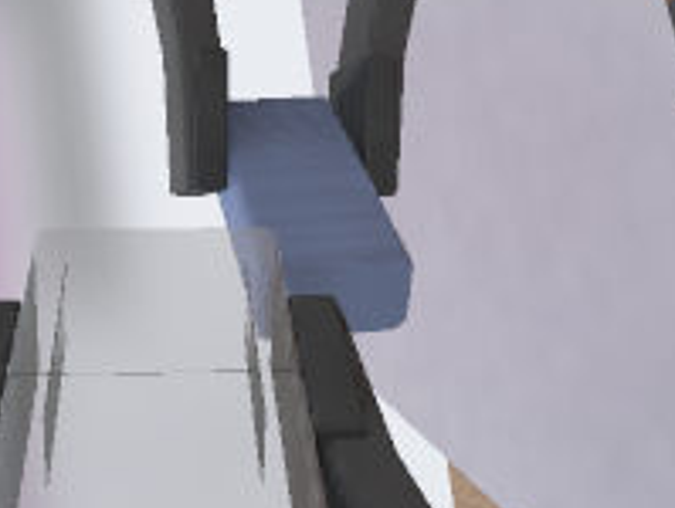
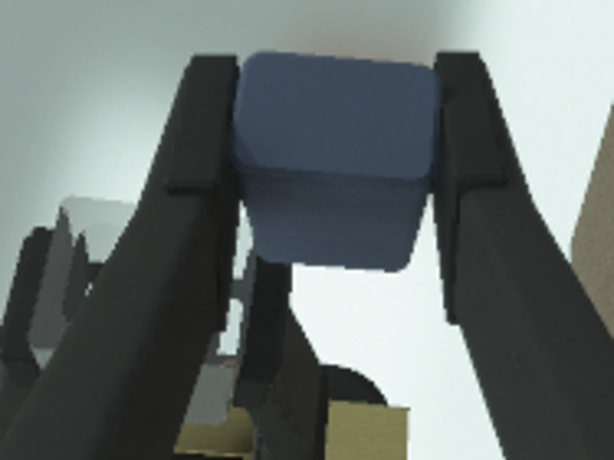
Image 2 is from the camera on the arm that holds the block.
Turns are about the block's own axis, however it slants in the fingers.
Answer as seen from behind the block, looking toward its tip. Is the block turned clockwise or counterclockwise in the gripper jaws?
Clockwise
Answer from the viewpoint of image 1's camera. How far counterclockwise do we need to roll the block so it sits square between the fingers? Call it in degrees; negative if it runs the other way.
-6
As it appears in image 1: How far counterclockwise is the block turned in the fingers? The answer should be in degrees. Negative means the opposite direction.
6
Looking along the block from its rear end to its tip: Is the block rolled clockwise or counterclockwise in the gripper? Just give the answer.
Clockwise
